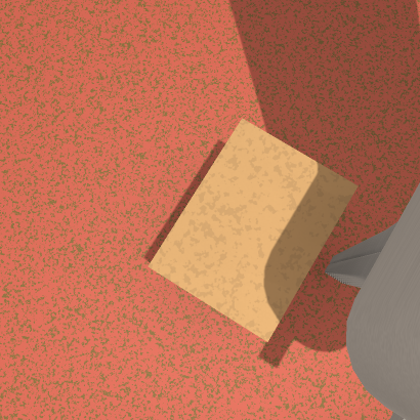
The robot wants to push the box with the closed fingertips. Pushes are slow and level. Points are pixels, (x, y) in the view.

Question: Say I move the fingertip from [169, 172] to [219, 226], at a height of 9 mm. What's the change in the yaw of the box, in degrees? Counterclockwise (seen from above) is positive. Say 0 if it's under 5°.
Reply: 0
